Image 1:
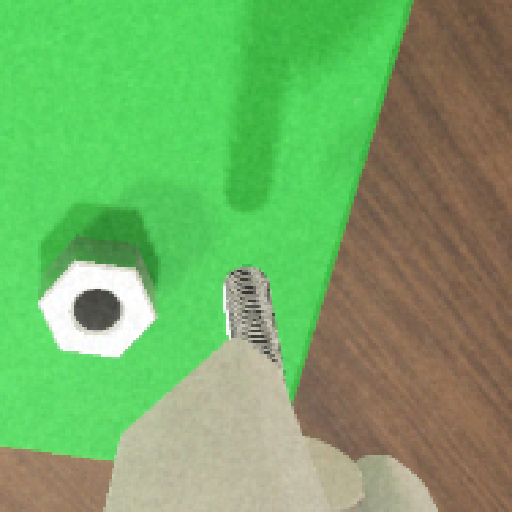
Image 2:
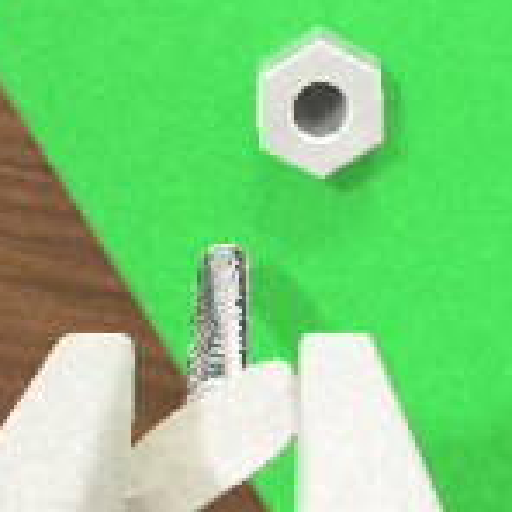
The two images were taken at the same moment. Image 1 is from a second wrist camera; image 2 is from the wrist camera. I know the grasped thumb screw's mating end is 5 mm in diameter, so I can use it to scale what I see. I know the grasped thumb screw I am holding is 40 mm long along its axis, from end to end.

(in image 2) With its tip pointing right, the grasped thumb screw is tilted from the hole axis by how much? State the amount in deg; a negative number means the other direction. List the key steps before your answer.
Tip at [223, 267]
30 mm back along its center line: [214, 415]
If it were straight, that would be at [209, 415]
The difference has a component of 5.0 px right
At about 13.2 px/mm, that's 5.0 / 13.2 = 0.4 mm
Its back end leans asin(0.4 / 30) = 1° that way, so its tip points left
Answer: -1

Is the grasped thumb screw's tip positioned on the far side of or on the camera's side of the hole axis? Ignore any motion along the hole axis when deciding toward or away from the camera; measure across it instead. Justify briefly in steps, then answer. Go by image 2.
Image 2: tip at [223, 267], hole at [320, 111]
Image 1: tip at [245, 284], hole at [97, 312]
Let g be the gap along the axis, d the offset away from image 2's camera, and s the offset to the right in image 2
s ≈ -8.9 mm
In image 2 it looks 13.5 mm out along the axis: 0.28 g + 0.96 d + 0.09 s = 13.5
In image 1 it looks -3.4 mm out along the axis: 0.51 g - 0.66 d - 0.54 s = -3.4
Solving: g = 2.3 mm, d = 14.2 mm
Answer: Far side

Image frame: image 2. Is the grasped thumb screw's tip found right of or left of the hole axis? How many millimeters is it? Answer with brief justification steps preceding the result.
Tip at [223, 267], hole at [320, 111]
Gap along the axis ≈ 2.4 mm
Pushed straight in, it lands at [224, 257]
Its miss has a component of 92.3 px left
Scale that way ≈ 10.43 px/mm
Offset = 92.3 / 10.43 = 8.8 mm
Answer: Left, 8.8 mm

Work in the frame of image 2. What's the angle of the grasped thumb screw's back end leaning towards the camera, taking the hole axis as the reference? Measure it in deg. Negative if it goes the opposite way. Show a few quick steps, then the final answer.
Tip at [223, 267]
30 mm back along its center line: [214, 415]
If it were straight, that would be at [209, 415]
The difference has a component of 0.4 px away from the camera
At about 12.88 px/mm, that's 0.4 / 12.88 = 0.0 mm
Its back end leans asin(0.0 / 30) = 0° that way
Answer: 0
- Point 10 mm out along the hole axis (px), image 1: [95, 360]
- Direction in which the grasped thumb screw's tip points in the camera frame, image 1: [0.09, -0.57, 0.82]
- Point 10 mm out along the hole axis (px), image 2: [322, 142]
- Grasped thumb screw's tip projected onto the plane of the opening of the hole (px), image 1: [244, 273]

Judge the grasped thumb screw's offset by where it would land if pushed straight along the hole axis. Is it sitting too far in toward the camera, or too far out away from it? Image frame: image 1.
Too far in toward the camera

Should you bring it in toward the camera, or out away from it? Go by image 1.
Out away from it

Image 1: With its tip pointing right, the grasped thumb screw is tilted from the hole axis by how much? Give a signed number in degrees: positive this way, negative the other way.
0

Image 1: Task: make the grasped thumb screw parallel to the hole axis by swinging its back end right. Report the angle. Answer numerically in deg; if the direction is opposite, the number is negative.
0
